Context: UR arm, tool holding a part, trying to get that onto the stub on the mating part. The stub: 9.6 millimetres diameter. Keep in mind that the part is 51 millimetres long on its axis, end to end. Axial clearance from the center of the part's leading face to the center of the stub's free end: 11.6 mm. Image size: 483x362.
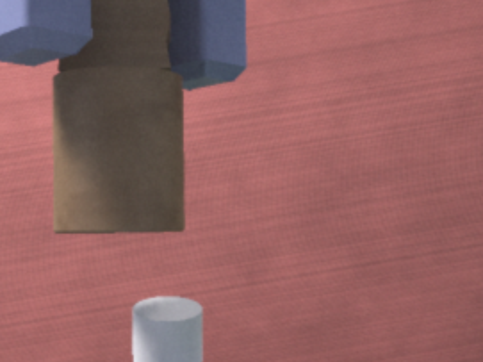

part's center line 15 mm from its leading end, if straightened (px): (118, 118)
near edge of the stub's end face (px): (168, 321)
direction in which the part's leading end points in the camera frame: [0.01, 1.00, -0.04]
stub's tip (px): (167, 308)
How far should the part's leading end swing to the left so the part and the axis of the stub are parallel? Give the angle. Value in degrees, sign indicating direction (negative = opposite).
0
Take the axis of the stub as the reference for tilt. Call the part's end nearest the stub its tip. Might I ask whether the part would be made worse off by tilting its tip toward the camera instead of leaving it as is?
Yes
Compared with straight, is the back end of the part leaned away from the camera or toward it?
Away from the camera
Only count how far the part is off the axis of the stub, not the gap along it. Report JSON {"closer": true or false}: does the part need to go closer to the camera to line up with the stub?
{"closer": false}
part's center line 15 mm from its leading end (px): (118, 118)
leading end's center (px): (119, 232)
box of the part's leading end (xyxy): [53, 231, 184, 233]
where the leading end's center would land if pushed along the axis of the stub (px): (121, 315)
